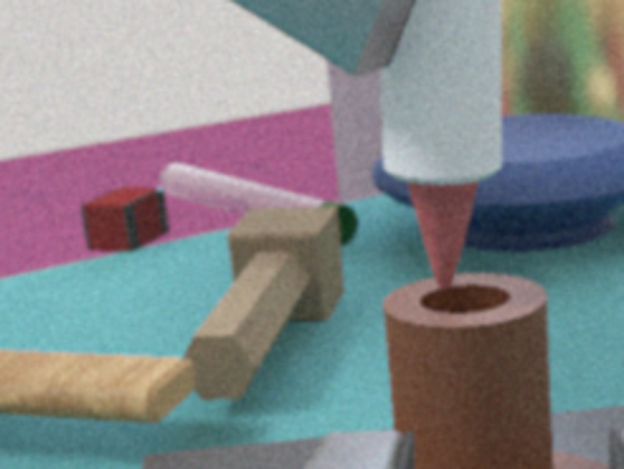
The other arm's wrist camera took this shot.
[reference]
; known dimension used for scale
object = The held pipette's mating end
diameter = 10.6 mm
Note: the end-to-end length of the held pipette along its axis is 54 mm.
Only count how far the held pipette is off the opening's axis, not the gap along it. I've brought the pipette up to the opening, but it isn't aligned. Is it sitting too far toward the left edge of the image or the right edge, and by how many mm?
The left edge, 3 mm
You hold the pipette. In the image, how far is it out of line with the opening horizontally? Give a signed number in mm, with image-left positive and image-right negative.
+3 mm
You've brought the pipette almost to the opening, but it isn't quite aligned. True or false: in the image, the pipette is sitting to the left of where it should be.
True
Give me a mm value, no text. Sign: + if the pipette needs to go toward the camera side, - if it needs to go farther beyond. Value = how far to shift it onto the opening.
-3
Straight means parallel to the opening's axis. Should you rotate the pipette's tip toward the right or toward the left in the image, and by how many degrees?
Toward the right, 3°
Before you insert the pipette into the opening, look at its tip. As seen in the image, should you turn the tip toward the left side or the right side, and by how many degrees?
The right side, 3 degrees
